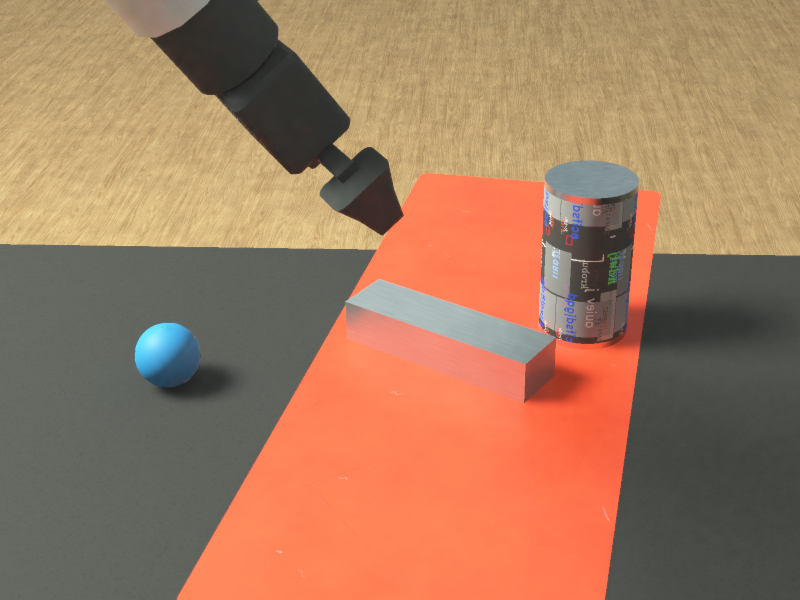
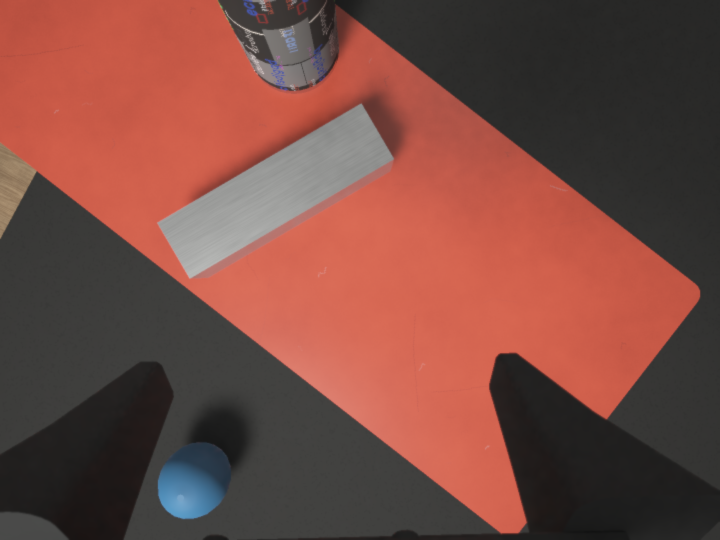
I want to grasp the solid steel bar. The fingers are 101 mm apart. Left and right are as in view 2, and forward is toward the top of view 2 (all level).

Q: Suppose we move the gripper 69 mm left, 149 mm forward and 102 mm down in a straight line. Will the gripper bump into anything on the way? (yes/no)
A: no
